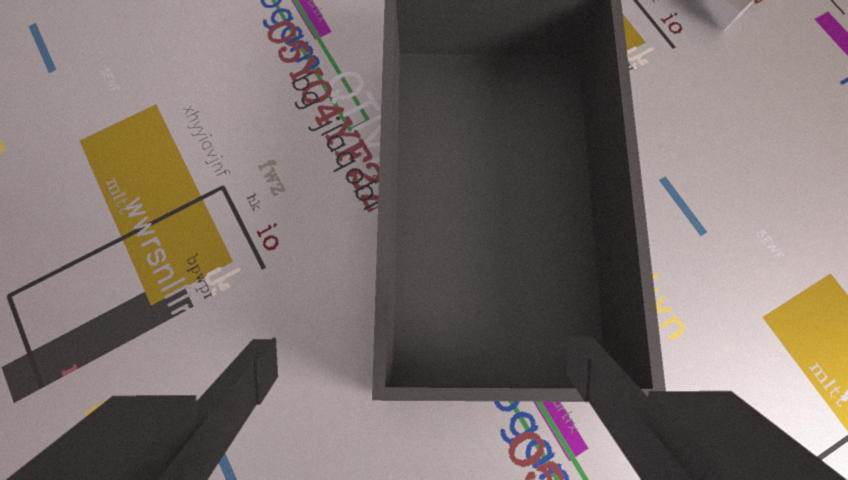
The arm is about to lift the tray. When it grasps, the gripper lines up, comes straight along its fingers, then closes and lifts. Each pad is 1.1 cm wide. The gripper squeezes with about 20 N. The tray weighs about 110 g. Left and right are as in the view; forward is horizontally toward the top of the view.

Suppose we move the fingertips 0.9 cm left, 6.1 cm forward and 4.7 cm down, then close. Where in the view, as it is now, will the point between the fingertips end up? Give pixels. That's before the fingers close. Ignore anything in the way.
(399, 198)

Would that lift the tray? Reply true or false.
true
